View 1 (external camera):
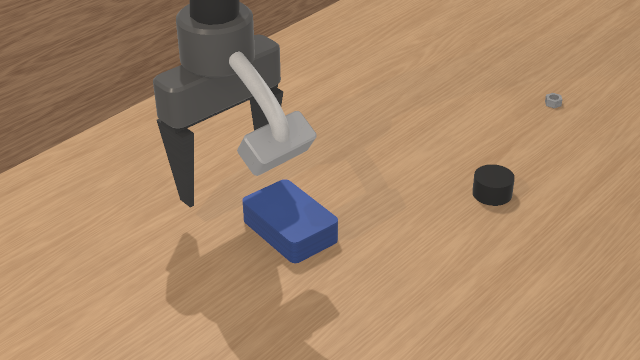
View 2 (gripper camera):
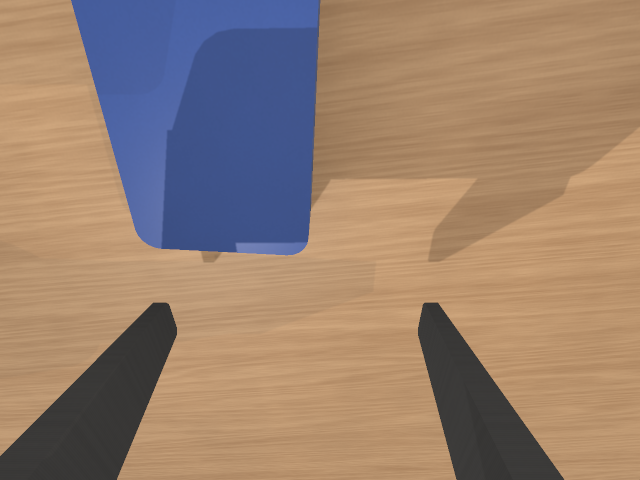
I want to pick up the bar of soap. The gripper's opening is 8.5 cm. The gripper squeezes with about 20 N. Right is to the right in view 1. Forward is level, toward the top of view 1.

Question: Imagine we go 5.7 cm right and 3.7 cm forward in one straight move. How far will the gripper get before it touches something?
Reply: All the way
